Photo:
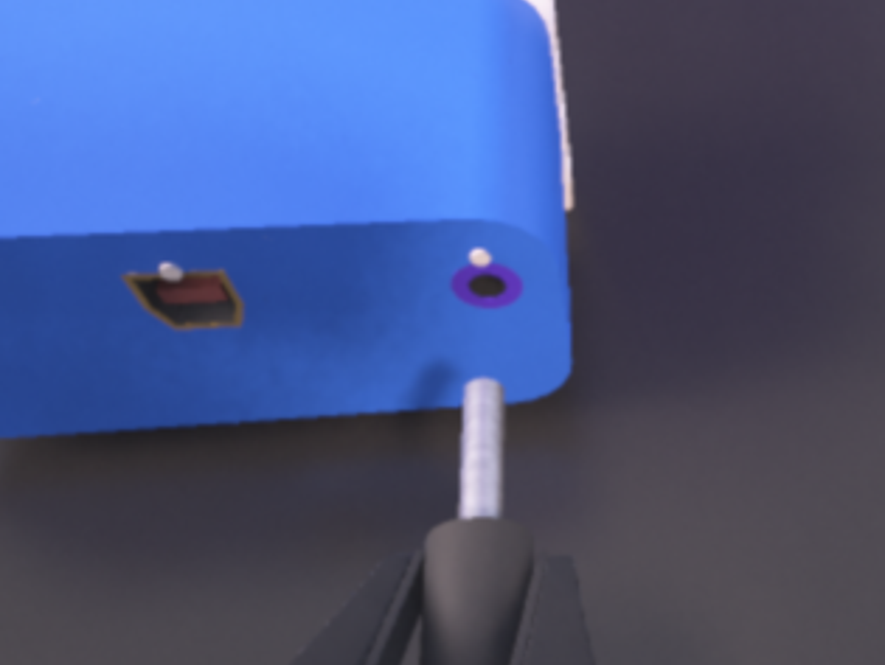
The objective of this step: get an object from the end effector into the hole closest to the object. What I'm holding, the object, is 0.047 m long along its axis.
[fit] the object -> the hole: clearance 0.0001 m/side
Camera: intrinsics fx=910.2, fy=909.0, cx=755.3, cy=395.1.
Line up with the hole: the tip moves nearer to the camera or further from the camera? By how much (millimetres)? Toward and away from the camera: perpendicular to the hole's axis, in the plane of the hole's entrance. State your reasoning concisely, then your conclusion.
Tip at (484, 385), hole at (487, 286)
Gap along the axis ≈ 13.8 mm
Pushed straight in, it lands at (486, 286)
Its miss has a component of 0.5 px further from the camera
Scale that way ≈ 5.77 px/mm
Offset = 0.5 / 5.77 = 0.1 mm
Answer: Nearer, 0.1 mm
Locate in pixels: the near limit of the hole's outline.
(487, 273)
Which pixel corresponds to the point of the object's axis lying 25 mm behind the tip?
(478, 610)
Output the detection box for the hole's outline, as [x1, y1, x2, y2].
[468, 273, 506, 298]
